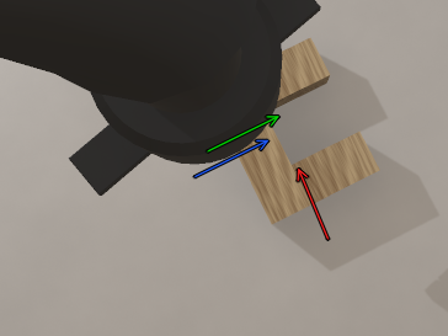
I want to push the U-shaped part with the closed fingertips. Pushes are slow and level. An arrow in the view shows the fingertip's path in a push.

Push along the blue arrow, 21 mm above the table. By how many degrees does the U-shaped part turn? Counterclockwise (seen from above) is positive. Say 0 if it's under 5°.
0
